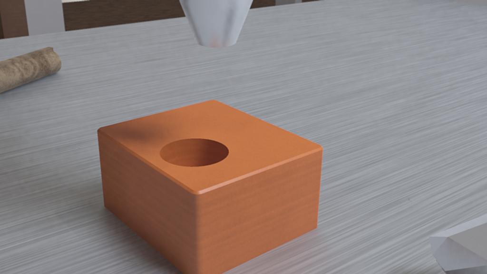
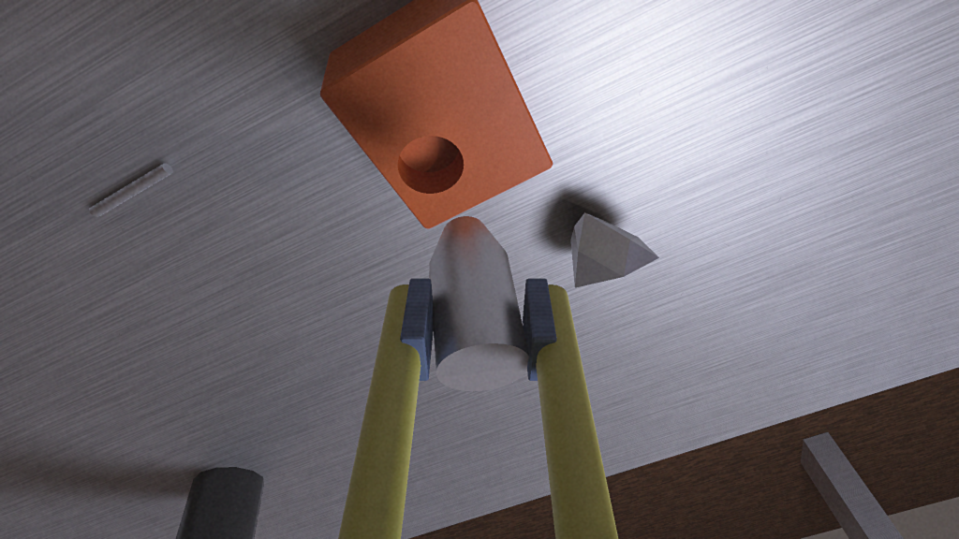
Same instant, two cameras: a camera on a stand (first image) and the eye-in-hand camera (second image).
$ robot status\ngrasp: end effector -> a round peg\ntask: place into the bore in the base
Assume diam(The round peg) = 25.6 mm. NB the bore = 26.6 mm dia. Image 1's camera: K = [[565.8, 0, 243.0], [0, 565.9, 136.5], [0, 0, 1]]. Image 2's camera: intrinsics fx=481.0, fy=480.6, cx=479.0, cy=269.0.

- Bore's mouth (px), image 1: (194, 151)
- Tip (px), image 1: (216, 40)
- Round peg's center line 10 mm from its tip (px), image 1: (216, 13)
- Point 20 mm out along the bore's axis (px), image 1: (193, 102)
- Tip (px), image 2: (464, 231)
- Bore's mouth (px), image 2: (431, 166)
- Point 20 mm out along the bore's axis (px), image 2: (434, 194)
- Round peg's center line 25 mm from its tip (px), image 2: (472, 289)
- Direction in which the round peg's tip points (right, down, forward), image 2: [-0.12, -0.76, 0.64]
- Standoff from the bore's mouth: 43.0 mm
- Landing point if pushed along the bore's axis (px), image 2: (452, 165)
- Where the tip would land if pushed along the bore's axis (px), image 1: (216, 150)
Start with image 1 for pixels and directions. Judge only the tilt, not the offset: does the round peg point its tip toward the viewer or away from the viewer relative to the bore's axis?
Away
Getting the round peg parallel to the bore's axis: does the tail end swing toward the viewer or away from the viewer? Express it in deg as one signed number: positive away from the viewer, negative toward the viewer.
6
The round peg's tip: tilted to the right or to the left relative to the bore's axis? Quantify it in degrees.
0°
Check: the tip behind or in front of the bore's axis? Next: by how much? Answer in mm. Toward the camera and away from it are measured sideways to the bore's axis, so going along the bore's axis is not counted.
0.9 mm behind
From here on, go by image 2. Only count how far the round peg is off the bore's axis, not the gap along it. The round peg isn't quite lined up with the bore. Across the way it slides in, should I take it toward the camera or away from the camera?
toward
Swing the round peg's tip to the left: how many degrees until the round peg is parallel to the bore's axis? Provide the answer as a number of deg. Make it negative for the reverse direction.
1
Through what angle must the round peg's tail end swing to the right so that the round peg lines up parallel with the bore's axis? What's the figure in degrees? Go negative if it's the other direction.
1
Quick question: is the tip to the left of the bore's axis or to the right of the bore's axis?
Right
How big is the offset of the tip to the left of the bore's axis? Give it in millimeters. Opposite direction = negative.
-8.5
